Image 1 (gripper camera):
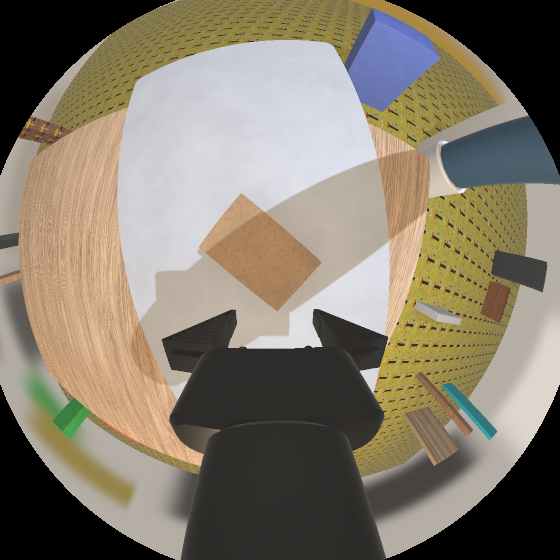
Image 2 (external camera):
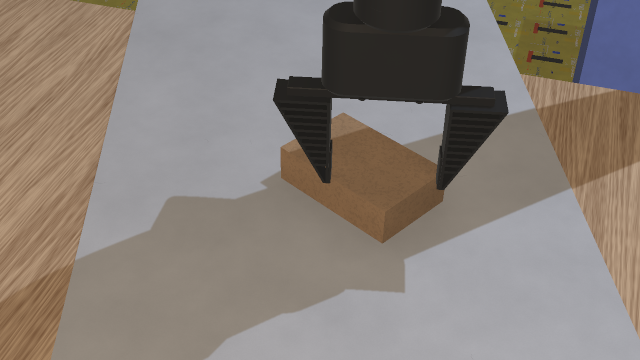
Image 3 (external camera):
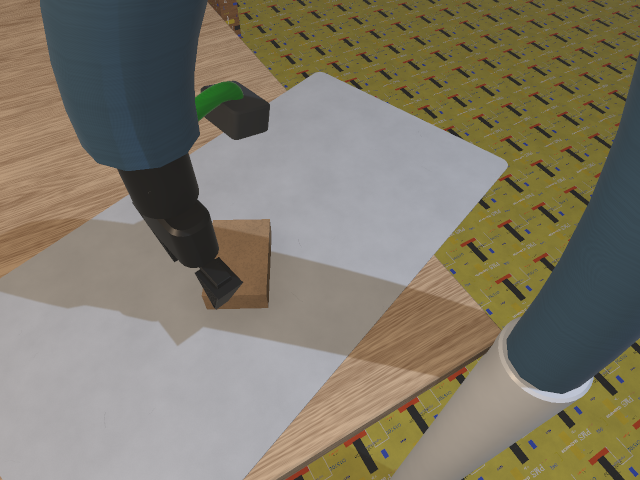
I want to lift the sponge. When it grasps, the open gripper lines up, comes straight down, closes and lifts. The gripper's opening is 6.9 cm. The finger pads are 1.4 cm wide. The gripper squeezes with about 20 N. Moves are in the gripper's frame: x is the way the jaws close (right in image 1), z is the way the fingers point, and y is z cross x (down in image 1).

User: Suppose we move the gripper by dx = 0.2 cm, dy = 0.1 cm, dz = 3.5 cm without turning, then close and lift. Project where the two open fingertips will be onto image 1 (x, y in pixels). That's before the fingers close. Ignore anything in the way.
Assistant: (244, 304) and (308, 304)

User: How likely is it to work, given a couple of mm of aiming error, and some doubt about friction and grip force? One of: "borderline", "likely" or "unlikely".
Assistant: unlikely

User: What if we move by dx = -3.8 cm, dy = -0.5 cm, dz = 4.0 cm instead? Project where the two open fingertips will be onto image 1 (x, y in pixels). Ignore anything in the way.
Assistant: (209, 297) and (270, 298)

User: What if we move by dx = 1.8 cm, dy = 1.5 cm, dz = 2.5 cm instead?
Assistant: (259, 320) and (323, 318)
